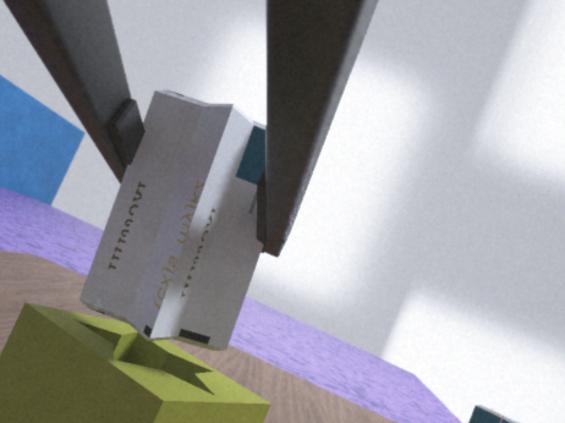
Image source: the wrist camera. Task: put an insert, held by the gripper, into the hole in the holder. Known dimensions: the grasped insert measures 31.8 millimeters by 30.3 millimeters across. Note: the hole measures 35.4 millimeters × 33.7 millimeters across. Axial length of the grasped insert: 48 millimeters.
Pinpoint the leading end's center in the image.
(152, 325)
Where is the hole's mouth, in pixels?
(152, 354)
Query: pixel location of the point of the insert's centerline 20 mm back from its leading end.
(184, 236)
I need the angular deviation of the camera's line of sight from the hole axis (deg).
78
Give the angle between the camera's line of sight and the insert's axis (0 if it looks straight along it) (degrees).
78
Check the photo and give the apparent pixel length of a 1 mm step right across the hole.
4.6
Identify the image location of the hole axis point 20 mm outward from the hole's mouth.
(189, 270)
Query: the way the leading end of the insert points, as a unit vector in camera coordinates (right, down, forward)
[-0.34, 0.94, -0.03]
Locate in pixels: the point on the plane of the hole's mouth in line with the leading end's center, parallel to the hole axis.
(140, 353)
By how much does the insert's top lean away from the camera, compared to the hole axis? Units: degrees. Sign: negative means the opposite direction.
-3
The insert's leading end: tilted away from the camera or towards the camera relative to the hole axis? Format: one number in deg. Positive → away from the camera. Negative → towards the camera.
3
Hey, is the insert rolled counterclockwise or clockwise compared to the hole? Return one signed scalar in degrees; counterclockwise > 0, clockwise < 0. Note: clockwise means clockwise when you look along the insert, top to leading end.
22
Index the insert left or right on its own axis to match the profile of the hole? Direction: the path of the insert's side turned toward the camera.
Left
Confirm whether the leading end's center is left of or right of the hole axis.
Left
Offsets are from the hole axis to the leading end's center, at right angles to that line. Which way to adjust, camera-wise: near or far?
Far.
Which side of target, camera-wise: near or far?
Near.
